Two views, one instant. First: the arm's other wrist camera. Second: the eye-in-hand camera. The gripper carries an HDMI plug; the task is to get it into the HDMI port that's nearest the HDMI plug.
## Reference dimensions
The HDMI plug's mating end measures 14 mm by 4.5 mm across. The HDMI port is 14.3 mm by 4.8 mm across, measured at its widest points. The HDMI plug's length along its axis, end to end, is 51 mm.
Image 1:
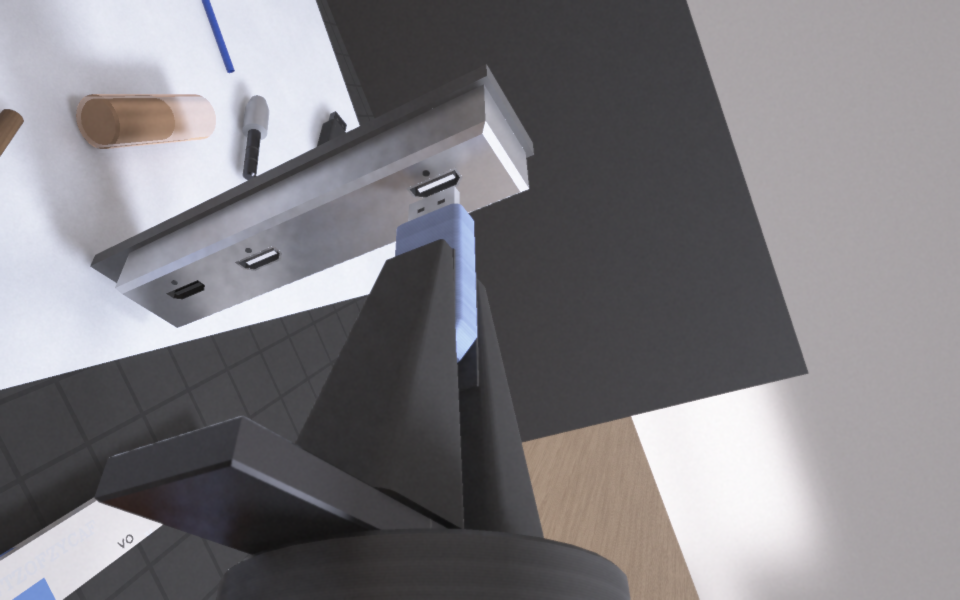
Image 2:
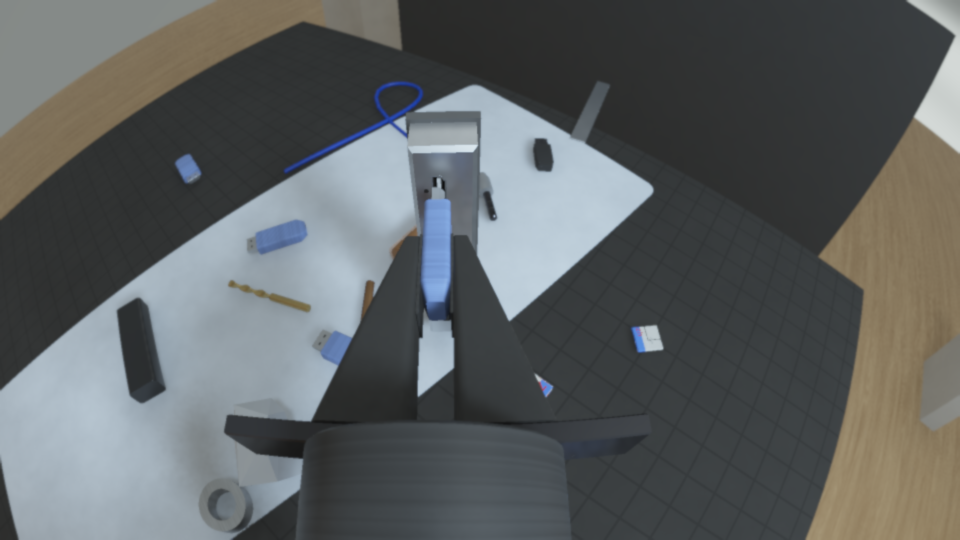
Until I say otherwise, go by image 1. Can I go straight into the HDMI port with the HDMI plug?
Yes. It's lined up and straight, so slide it straight in.
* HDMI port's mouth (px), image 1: [436, 185]
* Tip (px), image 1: [435, 200]
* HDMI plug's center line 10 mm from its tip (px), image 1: [435, 227]
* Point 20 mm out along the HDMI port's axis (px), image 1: [434, 239]
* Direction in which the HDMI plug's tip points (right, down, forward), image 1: [-0.03, -0.80, 0.60]
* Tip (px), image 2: [438, 200]
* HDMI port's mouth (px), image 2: [439, 190]
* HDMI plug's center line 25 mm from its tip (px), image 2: [437, 249]
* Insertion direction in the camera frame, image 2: [-0.02, -0.80, 0.60]
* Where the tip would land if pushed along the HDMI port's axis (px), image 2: [439, 190]
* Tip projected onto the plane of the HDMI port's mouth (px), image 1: [436, 185]
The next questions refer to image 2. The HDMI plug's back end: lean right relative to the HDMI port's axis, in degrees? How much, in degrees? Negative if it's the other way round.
0
